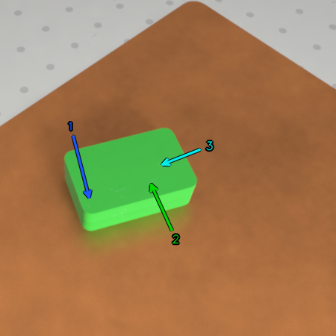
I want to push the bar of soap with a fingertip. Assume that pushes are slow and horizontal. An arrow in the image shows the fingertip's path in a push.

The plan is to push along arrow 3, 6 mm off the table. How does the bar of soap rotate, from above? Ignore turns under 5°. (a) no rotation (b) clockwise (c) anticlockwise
a

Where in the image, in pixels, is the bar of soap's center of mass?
(128, 178)

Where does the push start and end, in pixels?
From (199, 149) to (162, 164)
